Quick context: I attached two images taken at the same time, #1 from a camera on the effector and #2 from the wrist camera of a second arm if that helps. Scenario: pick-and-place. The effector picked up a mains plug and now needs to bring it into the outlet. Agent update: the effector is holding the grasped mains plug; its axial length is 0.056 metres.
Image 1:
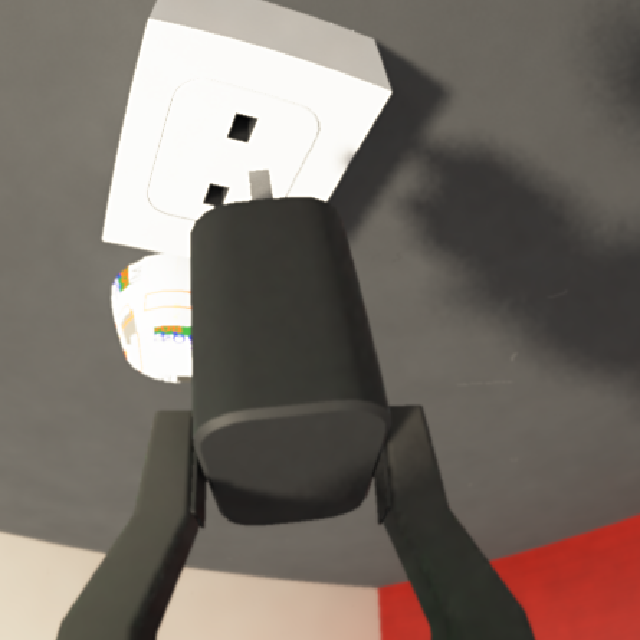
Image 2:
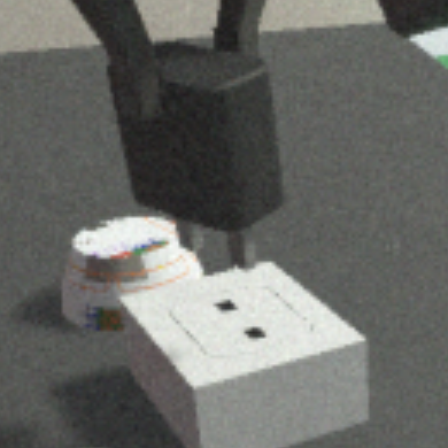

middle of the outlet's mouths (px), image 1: (228, 163)
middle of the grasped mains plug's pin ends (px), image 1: (261, 222)
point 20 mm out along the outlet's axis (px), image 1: (223, 219)
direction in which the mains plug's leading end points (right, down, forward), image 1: [-0.10, -0.84, 0.53]
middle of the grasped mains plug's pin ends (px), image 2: (217, 257)
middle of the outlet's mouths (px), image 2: (239, 319)
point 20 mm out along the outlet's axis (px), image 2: (233, 259)
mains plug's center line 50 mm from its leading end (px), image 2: (189, 87)
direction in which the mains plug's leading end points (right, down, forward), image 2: [0.08, 0.82, 0.57]
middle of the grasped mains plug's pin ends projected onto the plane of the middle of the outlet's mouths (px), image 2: (225, 331)
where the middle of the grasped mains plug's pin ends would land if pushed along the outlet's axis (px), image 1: (262, 153)
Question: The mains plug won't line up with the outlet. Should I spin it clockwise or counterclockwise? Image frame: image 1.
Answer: Spin it 22° clockwise.
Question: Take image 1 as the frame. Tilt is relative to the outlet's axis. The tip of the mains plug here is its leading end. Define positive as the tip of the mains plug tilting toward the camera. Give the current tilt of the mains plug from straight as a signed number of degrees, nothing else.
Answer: -2
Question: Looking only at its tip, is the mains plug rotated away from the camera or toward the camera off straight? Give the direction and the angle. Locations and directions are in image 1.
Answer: Away from the camera, 2°
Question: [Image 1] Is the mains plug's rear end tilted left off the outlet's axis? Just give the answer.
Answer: no
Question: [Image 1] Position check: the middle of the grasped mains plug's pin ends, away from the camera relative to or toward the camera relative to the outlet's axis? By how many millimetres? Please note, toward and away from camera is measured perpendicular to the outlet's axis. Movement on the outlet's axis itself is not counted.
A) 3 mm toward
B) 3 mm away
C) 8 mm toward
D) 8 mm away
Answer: A
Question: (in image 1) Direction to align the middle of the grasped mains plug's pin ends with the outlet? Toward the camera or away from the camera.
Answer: away
